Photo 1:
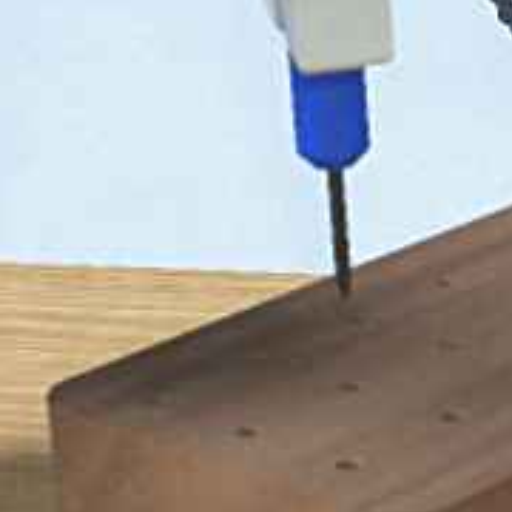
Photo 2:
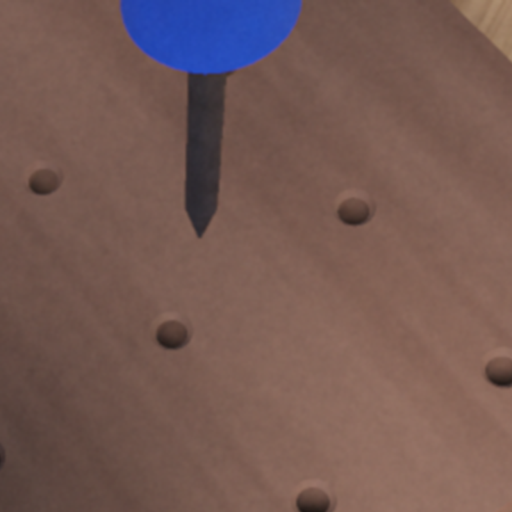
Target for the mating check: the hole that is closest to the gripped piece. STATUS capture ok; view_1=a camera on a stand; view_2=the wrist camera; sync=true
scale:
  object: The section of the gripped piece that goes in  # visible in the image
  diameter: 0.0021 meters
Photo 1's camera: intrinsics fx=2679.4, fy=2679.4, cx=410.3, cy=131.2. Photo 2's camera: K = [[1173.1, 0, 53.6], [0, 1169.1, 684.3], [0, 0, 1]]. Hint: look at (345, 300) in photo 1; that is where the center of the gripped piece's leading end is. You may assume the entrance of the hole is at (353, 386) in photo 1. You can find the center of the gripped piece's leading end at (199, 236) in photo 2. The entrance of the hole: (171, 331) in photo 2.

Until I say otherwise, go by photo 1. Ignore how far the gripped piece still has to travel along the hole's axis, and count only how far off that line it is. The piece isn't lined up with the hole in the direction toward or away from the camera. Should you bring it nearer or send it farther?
Farther
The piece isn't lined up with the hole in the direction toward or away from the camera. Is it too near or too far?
Too near
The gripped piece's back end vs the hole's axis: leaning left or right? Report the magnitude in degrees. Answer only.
right, 1°
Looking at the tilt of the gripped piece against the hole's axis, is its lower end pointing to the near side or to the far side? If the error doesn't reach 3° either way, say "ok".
ok
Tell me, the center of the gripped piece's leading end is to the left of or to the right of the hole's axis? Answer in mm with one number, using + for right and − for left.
0
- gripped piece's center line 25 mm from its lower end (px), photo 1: (329, 100)
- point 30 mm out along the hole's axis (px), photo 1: (332, 152)
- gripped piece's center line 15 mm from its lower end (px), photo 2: (207, 60)
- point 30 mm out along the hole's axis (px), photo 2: (174, 13)
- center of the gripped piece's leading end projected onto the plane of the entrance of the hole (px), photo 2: (195, 333)
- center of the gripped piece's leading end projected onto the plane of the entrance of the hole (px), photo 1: (353, 391)
